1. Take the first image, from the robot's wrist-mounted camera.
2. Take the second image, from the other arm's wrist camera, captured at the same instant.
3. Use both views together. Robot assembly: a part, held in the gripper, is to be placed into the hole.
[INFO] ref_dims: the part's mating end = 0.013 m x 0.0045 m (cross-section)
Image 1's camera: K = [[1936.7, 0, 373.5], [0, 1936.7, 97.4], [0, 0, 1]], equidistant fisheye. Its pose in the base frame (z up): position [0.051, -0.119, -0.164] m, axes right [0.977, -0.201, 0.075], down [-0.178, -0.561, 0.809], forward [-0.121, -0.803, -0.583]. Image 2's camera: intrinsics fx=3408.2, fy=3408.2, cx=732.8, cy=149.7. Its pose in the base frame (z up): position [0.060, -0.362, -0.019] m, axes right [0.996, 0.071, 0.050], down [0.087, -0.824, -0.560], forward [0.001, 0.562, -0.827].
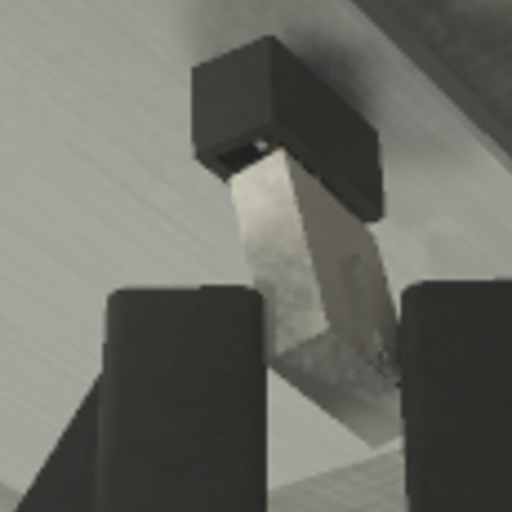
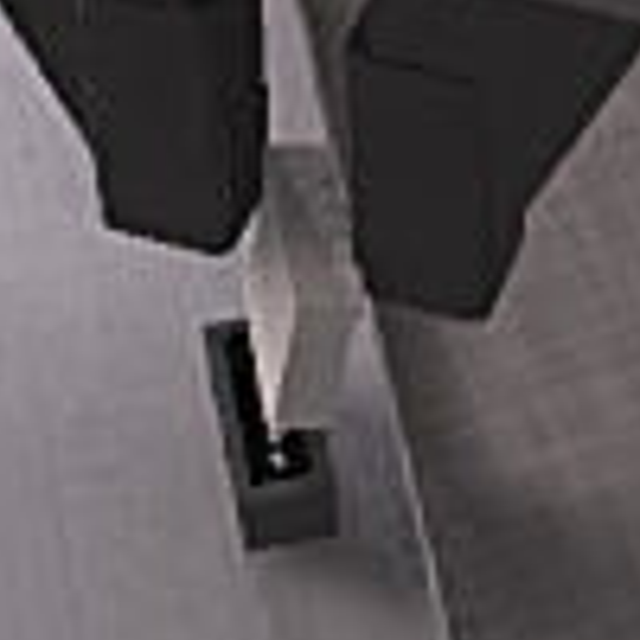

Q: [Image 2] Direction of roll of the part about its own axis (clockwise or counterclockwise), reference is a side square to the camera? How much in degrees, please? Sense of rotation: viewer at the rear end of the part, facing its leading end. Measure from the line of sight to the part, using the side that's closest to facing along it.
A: Counterclockwise, 19°

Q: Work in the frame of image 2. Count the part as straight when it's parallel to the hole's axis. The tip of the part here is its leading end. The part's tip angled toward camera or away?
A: toward

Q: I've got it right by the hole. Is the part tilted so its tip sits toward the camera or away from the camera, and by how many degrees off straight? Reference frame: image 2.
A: Tip toward the camera, 3°

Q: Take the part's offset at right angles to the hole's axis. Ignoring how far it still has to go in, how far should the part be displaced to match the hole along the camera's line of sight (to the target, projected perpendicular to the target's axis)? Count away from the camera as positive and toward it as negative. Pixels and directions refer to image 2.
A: -1.8 mm

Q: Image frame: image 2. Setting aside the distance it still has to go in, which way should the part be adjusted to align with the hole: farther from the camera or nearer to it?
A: Nearer

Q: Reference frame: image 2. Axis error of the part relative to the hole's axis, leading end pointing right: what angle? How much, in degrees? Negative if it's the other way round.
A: -11

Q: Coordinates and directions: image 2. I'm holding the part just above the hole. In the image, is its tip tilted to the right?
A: No

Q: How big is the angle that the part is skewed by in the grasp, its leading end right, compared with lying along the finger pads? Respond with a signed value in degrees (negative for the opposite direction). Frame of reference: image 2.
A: -10

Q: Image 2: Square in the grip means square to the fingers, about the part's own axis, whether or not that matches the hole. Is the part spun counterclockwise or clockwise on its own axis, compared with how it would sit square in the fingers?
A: Counterclockwise

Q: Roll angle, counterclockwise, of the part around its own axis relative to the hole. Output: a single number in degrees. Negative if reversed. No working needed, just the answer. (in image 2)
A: -1
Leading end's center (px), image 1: [303, 205]
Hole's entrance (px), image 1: [292, 187]
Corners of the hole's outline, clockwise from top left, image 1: [214, 157], [270, 134], [366, 215], [312, 235]
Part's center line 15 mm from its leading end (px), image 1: [346, 370]
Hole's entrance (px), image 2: [267, 404]
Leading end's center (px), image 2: [284, 359]
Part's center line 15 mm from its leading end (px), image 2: [310, 239]
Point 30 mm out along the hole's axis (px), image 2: [239, 184]
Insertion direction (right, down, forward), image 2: [-0.05, 0.56, 0.83]
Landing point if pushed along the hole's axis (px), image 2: [287, 380]
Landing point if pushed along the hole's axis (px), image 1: [300, 168]

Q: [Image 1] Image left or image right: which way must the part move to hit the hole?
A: Image left
